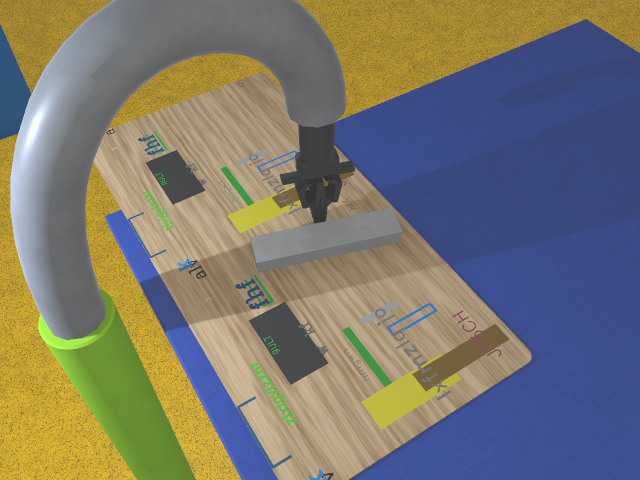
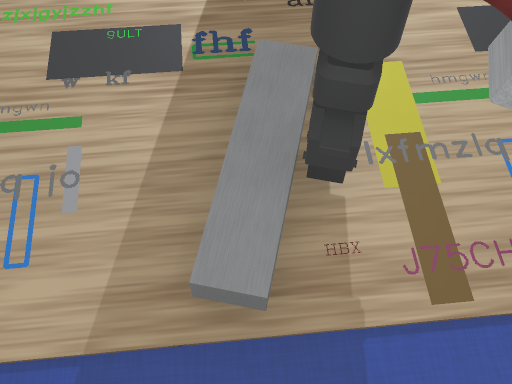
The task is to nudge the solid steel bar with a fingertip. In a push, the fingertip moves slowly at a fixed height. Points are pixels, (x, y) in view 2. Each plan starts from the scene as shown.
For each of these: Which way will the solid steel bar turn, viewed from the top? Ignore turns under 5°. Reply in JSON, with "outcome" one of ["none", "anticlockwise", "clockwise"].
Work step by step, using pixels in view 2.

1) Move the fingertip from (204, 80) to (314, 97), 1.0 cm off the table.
Center of mass: (261, 158)
Looking along the push, its line passes 6.0 cm left of the center of mass.
Pushing on the left turns it clockwise.
Answer: {"outcome": "clockwise"}

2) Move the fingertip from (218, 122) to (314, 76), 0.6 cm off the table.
Center of mass: (261, 158)
Looking along the push, its line passes 4.4 cm left of the center of mass.
Pushing on the left turns it clockwise.
Answer: {"outcome": "clockwise"}
